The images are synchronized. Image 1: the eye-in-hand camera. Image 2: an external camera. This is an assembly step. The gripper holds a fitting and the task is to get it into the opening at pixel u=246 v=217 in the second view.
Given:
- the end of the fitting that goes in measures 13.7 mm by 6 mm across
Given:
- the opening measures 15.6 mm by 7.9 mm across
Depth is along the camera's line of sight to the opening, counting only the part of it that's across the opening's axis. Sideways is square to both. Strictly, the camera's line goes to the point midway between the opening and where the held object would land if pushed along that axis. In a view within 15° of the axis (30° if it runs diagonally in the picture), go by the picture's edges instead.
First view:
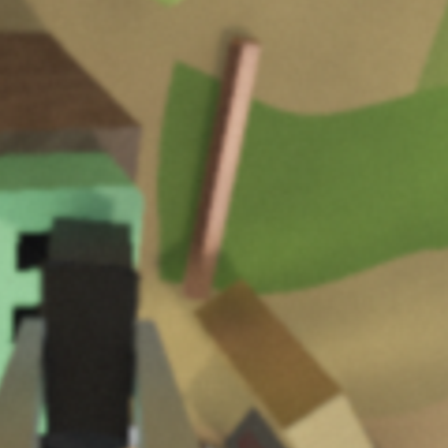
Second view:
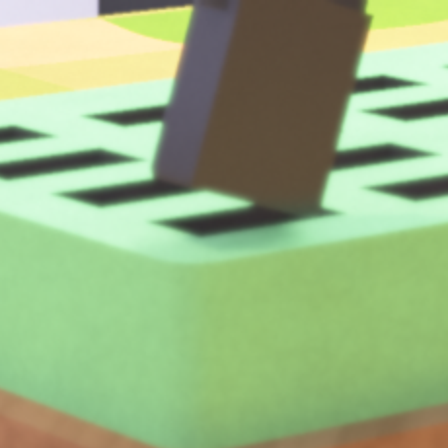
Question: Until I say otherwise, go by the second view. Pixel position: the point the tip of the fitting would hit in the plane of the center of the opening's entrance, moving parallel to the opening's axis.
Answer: (233, 233)

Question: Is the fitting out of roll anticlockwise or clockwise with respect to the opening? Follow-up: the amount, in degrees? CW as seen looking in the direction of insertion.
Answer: Clockwise, 1 degree

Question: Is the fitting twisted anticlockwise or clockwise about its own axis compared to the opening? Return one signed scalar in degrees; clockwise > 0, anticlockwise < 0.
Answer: 1

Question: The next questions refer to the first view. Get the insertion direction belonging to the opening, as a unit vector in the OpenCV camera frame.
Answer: [-0.32, -0.46, 0.83]

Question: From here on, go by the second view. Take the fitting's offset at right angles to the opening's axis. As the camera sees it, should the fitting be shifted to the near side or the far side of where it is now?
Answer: the far side

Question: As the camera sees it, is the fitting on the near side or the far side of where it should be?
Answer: the near side

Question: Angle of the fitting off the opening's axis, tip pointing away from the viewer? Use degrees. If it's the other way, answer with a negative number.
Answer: -11

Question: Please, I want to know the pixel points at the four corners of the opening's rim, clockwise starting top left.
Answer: (144, 221), (290, 198), (348, 213), (200, 237)

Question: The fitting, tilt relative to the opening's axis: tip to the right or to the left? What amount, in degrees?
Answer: Left, 15 degrees

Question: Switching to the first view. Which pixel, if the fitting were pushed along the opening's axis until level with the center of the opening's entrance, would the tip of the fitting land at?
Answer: (85, 226)

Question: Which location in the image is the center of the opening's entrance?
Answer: (58, 249)

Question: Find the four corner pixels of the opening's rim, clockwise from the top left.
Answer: (16, 232), (102, 226), (98, 266), (14, 272)

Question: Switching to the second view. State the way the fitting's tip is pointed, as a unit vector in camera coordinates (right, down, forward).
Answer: [-0.26, 0.96, 0.12]

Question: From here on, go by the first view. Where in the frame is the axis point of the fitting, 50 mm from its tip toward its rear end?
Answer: (88, 394)

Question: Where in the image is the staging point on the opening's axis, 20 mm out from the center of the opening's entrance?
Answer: (94, 305)

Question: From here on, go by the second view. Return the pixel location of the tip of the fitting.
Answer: (233, 198)

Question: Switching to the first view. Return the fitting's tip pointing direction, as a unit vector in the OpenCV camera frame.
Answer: [-0.01, -0.44, 0.90]

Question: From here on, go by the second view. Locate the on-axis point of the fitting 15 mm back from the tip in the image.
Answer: (281, 20)

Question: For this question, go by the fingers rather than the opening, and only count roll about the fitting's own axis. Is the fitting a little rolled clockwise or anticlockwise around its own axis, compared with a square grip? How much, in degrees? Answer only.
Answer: Clockwise, 5 degrees

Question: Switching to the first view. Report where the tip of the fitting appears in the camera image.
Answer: (90, 234)

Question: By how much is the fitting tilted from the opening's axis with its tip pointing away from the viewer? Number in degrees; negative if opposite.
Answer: 11
